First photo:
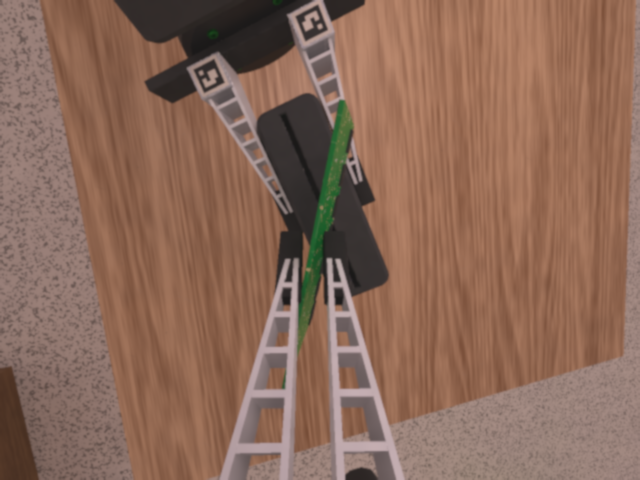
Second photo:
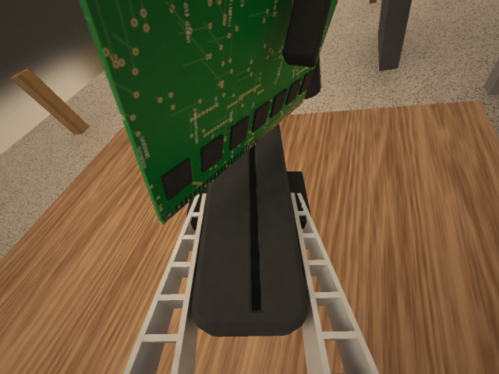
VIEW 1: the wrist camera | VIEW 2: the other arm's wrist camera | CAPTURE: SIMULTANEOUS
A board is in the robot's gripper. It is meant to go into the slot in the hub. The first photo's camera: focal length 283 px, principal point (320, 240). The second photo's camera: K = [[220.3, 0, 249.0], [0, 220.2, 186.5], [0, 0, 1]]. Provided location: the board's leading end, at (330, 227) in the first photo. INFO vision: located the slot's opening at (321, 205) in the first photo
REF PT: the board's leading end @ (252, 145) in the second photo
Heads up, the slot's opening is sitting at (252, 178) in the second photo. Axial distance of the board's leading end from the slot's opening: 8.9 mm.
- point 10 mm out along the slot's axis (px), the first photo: (321, 207)
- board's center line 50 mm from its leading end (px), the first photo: (312, 259)
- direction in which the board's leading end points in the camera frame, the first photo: [0.16, -0.27, 0.95]
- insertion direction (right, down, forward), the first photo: [0.04, -0.20, 0.98]
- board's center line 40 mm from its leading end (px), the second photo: (271, 40)
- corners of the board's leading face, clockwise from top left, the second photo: (166, 216), (297, 103), (300, 105), (169, 219)
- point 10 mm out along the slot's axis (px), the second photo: (253, 162)
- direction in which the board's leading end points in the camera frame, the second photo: [-0.13, 0.63, 0.77]
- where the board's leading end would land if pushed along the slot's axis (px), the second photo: (252, 159)
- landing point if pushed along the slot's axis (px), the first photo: (330, 224)
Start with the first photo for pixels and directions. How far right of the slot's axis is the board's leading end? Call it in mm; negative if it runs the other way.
4.7
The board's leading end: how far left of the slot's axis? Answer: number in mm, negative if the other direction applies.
-4.7
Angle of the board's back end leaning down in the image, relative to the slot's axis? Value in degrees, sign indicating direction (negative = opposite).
4
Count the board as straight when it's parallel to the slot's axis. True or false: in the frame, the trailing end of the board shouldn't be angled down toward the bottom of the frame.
True
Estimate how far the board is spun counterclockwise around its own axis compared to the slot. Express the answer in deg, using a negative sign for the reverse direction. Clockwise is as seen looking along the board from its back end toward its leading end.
-35
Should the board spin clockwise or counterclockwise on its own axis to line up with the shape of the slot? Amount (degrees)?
counterclockwise, 35 degrees
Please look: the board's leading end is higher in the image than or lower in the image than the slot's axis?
lower
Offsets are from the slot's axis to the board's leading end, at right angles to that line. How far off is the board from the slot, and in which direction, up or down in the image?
10.5 mm down
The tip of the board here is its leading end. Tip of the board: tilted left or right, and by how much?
Right by 7°
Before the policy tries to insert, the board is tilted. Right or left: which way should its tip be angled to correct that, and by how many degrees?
Left, 7 degrees
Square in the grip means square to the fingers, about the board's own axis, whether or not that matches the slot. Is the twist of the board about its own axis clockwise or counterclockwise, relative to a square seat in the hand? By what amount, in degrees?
clockwise, 11 degrees
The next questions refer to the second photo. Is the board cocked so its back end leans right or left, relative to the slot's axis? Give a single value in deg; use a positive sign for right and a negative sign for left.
8
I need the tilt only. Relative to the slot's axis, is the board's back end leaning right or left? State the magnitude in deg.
right, 8 degrees
